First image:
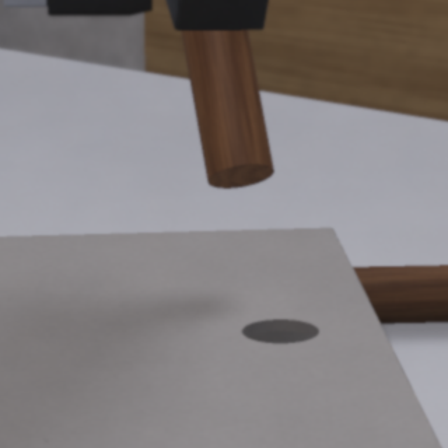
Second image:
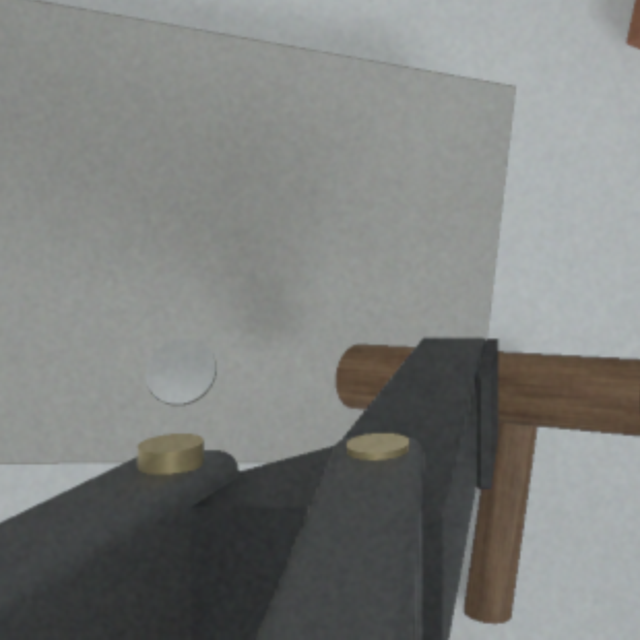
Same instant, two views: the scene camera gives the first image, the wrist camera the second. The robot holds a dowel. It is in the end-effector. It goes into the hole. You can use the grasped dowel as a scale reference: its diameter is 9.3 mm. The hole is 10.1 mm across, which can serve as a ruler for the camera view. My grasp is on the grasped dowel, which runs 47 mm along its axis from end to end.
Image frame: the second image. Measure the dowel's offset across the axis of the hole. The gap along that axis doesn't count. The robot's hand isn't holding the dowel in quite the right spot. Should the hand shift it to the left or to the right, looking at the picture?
It should shift it to the left.

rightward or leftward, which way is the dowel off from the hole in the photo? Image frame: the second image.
rightward

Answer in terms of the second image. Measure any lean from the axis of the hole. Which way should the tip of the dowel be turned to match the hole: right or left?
Right

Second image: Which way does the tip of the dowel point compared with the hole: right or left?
Left

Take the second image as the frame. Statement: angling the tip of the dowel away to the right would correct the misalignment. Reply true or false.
true

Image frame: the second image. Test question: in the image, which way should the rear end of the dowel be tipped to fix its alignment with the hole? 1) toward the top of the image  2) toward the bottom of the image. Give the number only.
2
